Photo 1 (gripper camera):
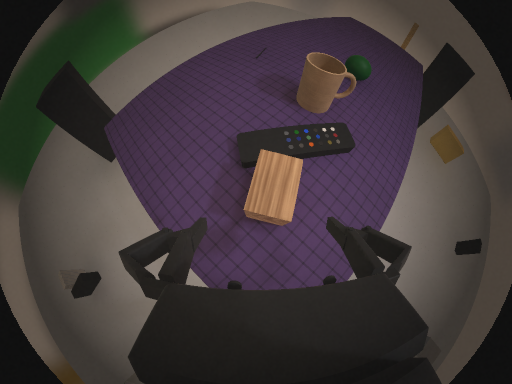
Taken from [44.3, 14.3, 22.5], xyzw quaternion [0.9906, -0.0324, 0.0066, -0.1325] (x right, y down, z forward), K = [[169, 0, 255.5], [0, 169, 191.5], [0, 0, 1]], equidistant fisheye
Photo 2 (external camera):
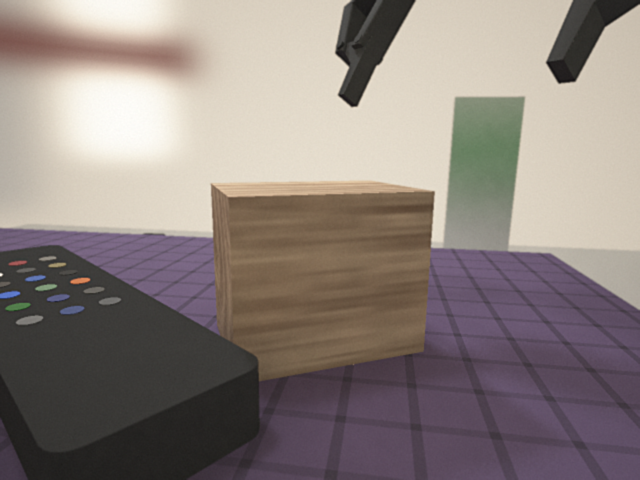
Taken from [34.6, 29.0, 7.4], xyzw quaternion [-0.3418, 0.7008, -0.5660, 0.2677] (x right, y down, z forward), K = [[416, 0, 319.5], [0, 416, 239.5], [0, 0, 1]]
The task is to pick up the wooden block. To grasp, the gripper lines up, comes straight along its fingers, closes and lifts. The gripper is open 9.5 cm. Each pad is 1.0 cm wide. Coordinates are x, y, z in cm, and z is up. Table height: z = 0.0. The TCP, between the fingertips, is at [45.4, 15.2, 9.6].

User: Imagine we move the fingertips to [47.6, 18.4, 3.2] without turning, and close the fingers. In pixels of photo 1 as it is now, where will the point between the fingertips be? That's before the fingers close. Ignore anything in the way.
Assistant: [280, 199]

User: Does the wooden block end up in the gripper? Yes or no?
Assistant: Yes

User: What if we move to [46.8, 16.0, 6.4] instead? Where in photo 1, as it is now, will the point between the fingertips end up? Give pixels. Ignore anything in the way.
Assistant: [280, 217]

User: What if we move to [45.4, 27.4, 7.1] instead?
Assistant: [257, 117]

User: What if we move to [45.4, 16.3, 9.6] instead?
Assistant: [267, 209]

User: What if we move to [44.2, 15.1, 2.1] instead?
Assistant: [253, 230]
